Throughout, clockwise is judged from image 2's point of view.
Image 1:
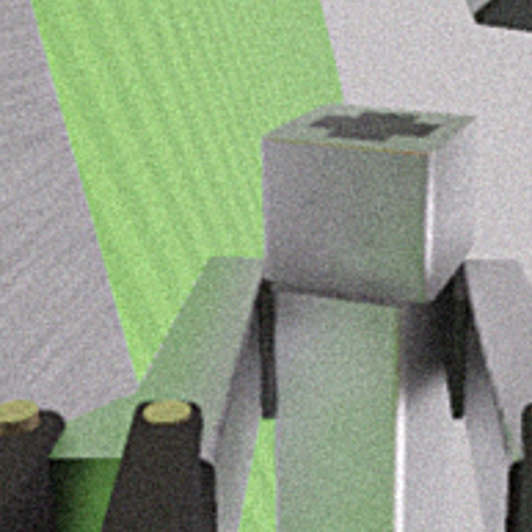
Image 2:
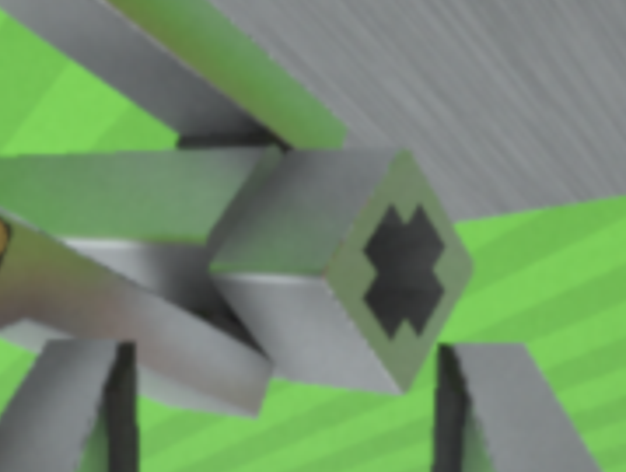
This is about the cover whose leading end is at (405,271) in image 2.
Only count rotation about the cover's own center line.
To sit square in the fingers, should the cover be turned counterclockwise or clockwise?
counterclockwise
